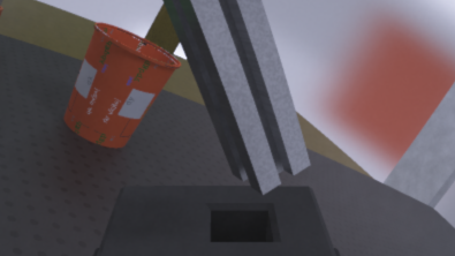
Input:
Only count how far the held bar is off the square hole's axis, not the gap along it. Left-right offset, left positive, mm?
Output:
-5 mm
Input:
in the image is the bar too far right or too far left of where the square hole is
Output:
too far right
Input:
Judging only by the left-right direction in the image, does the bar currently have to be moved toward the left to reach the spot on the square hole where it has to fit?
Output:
Yes
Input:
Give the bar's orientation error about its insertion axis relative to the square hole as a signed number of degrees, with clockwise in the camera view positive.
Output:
-28.0°
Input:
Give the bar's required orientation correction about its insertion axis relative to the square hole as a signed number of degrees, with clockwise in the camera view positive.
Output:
28.0°
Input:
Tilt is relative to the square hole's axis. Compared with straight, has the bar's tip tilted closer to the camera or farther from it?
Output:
Farther from the camera.
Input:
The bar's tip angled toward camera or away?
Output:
away
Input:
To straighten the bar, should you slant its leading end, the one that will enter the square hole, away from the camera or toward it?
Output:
toward
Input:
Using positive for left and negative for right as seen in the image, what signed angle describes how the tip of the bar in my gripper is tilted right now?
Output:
-18.7°
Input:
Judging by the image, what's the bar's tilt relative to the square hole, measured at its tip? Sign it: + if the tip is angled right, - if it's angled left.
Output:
18.7°
